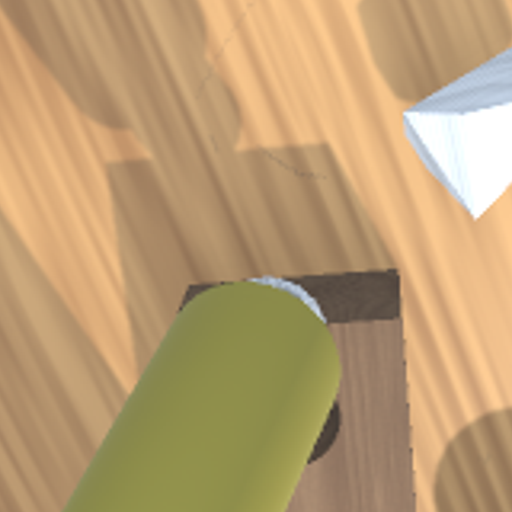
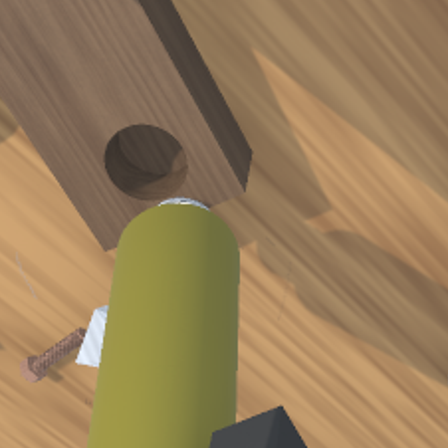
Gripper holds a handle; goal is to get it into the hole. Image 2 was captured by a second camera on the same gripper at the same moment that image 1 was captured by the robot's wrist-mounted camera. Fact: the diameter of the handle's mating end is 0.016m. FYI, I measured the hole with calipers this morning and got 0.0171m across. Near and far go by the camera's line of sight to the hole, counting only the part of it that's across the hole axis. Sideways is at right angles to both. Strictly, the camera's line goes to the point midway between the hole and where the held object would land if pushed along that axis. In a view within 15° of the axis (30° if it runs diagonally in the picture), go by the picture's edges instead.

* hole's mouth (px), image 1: (283, 418)
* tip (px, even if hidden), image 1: (271, 326)
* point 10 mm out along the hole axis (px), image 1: (279, 447)
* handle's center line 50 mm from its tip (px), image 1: (182, 499)
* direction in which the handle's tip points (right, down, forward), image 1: [0.14, -0.37, 0.92]
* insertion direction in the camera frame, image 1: [0.01, -0.35, 0.94]
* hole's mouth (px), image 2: (146, 163)
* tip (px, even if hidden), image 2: (181, 230)
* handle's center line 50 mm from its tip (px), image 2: (170, 356)
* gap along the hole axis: 2.5 mm
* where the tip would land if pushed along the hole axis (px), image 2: (183, 224)
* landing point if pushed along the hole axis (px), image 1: (273, 320)
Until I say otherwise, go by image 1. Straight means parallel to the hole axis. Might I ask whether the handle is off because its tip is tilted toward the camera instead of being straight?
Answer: Yes
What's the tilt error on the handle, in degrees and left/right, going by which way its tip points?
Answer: 6.9° right
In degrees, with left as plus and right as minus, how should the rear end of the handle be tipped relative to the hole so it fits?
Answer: -6.9°
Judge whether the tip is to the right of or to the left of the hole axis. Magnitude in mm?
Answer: left, 3.9 mm
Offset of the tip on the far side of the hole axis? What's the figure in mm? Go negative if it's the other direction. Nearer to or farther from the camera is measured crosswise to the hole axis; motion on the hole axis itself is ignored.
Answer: -15.1
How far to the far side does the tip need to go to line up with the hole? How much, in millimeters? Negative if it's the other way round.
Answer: 15.1
